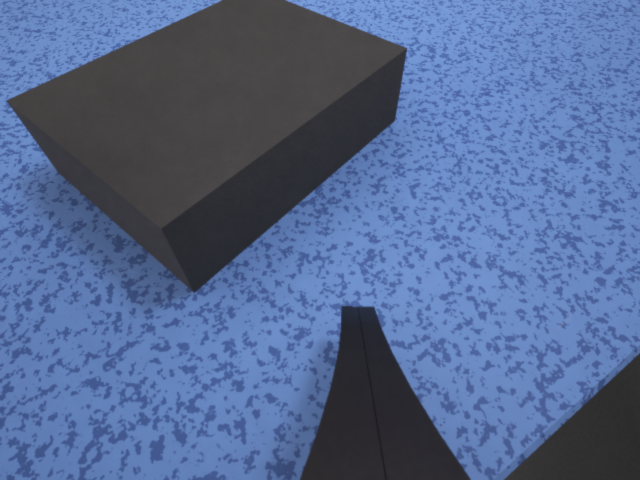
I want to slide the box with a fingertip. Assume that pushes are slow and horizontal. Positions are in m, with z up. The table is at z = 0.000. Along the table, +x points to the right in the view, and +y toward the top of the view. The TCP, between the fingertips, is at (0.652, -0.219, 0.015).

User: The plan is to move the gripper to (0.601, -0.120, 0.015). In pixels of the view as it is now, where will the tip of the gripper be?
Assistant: (238, 127)

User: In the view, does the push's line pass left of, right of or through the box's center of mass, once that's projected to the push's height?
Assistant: Through it

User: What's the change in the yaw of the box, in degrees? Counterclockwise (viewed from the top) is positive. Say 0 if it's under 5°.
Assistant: 0

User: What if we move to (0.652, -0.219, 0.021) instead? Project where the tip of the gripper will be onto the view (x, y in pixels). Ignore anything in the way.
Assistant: (358, 309)

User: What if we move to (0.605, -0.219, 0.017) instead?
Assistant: (212, 315)
